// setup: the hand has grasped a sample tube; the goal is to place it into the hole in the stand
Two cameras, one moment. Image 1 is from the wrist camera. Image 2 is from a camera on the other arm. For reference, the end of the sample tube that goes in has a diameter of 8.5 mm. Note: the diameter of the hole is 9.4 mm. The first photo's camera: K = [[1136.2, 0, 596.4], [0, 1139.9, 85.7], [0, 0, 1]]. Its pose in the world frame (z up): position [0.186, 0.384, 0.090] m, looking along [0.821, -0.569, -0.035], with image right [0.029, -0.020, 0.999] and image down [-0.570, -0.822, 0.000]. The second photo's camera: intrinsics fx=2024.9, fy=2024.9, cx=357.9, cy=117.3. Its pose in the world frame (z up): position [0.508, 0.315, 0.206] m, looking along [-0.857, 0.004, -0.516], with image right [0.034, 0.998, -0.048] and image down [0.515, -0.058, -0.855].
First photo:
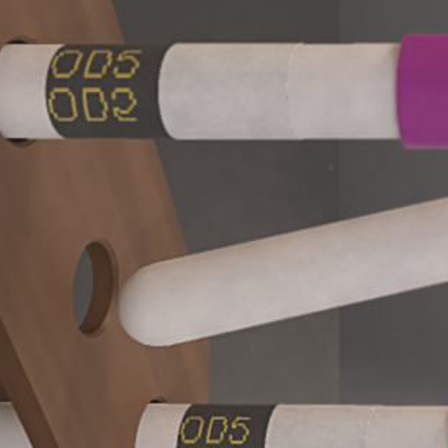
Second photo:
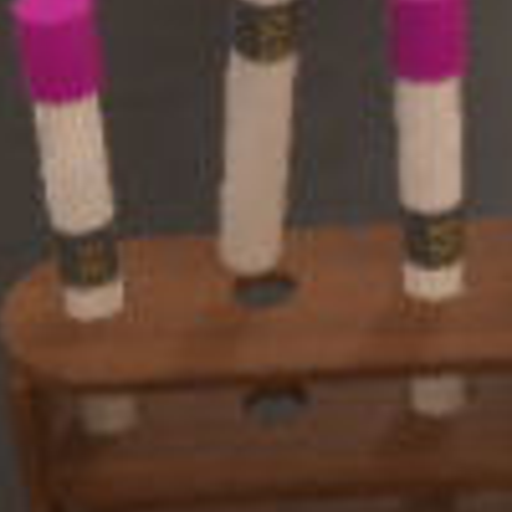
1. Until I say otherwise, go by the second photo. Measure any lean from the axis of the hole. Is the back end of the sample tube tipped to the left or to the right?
right
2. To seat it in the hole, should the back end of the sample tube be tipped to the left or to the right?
left
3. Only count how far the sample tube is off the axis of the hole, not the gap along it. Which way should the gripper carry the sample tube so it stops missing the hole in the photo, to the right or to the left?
It should carry it to the right.
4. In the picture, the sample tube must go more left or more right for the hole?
More right
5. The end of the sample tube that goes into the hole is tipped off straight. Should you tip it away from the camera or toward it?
toward
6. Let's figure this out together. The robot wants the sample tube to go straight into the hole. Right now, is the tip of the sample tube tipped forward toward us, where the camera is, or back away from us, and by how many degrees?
Back away from us, 12 degrees.
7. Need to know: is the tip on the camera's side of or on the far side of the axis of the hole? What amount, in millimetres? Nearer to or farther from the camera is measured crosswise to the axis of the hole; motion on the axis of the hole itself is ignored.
1.9 mm to the far side
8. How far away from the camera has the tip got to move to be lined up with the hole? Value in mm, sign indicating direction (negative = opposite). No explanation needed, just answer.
-1.9
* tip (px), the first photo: (121, 313)
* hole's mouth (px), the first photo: (96, 287)
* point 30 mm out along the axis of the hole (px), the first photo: (384, 289)
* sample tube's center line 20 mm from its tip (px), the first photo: (314, 269)
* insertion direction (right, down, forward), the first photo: [-1.00, 0.00, 0.04]
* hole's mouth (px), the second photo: (263, 287)
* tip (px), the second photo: (249, 265)
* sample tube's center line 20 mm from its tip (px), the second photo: (255, 166)
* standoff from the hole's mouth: 2.8 mm
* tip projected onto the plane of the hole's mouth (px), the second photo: (251, 281)
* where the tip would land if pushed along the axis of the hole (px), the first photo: (94, 313)
